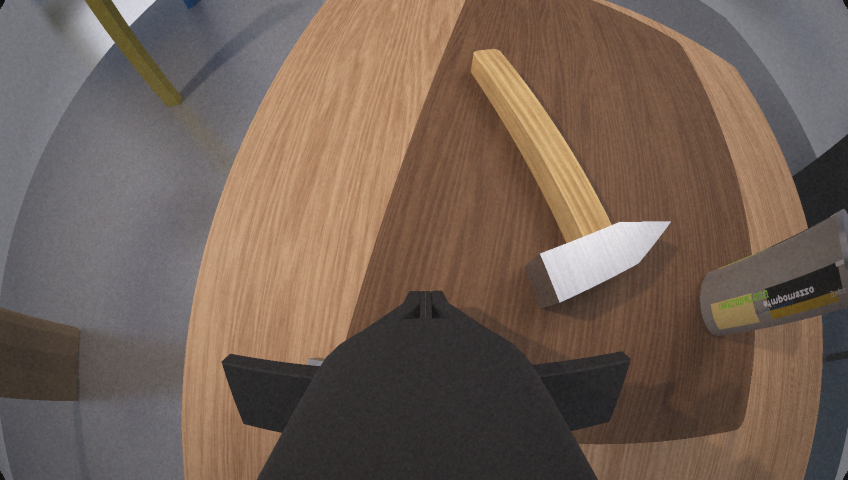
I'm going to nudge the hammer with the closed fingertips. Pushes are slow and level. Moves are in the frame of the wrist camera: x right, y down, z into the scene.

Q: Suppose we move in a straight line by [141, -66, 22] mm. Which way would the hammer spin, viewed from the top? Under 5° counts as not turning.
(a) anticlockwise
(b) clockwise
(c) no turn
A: b

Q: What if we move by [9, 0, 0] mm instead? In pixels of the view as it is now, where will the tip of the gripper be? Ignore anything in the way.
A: [443, 303]

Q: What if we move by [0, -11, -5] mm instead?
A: [426, 284]
